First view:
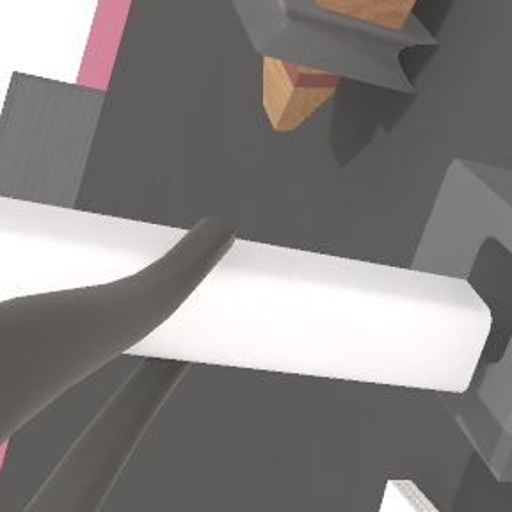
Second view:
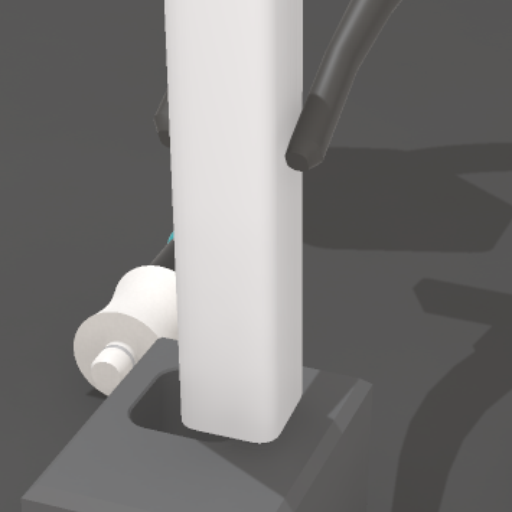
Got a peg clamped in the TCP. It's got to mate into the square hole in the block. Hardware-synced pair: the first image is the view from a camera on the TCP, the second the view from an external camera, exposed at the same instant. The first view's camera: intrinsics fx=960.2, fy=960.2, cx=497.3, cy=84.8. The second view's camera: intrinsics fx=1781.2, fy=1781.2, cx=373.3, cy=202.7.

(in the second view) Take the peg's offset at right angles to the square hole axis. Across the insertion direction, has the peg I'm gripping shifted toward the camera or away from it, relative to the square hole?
It has shifted toward the camera.
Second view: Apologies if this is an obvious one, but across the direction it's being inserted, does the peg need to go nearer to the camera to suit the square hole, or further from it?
further
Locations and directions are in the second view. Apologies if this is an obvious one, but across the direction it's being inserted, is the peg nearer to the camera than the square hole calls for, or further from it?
nearer
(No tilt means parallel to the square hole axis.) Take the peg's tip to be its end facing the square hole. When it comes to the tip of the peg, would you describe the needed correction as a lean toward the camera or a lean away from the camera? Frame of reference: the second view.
Toward
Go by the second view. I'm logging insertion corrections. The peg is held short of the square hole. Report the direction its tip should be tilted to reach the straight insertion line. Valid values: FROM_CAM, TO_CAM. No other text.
TO_CAM
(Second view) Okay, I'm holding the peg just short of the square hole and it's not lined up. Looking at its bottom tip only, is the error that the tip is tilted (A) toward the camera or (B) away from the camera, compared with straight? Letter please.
B
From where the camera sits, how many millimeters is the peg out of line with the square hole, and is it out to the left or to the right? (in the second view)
6.6 mm, to the right
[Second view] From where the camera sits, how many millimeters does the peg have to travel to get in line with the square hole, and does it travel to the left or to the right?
6.6 mm, to the left
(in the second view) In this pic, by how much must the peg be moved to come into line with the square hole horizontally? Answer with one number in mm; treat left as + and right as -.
+6.6 mm
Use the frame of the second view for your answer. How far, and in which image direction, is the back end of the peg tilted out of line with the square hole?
1.5° to the left
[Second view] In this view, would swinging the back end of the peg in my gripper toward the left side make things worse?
Yes
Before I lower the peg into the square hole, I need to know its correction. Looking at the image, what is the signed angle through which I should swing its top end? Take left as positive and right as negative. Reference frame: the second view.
-1.5°
